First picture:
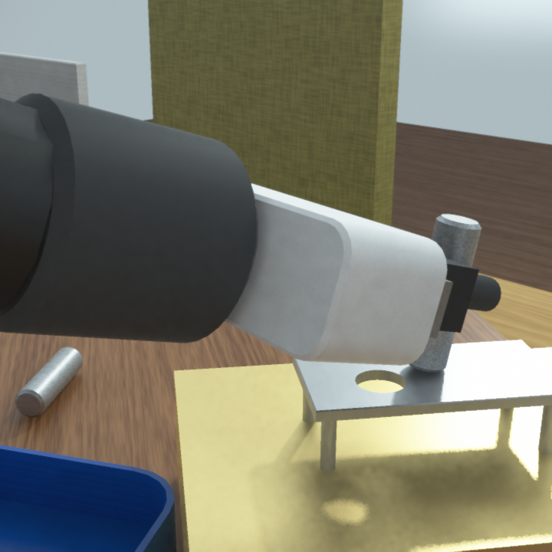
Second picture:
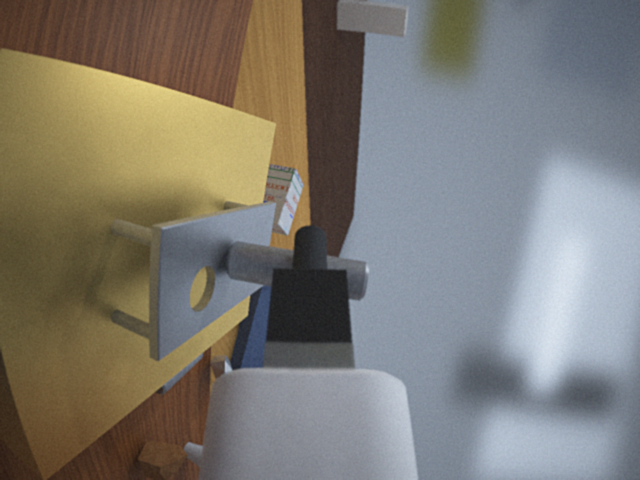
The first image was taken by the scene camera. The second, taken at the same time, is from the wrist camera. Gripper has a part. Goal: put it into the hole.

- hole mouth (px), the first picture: [380, 381]
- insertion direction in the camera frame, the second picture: [-0.95, -0.22, 0.21]
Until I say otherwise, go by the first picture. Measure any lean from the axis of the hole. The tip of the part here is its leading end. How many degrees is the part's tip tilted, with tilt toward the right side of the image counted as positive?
-9°
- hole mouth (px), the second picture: [203, 289]
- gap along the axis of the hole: 1.2 mm
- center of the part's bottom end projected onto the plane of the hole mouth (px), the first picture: [423, 368]
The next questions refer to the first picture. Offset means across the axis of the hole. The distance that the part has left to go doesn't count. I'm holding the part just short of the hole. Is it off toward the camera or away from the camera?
It's off away from the camera.
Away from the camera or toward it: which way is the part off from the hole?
away
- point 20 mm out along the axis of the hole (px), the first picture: [383, 325]
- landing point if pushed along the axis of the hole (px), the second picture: [228, 258]
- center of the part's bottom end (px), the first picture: [423, 364]
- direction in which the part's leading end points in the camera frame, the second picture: [-0.99, -0.16, 0.04]
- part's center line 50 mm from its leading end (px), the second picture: [362, 281]
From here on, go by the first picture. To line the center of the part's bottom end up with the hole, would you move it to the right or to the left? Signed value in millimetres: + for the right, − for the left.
-14.0
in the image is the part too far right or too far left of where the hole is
too far right
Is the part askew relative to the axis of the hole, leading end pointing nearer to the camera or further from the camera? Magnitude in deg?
nearer, 5°
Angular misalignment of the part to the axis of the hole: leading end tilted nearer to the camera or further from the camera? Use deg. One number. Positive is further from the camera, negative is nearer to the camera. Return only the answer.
-5
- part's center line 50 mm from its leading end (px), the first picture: [458, 223]
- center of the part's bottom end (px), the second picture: [231, 259]
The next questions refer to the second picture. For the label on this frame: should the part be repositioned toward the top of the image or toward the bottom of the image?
Bottom
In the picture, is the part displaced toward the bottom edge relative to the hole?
No
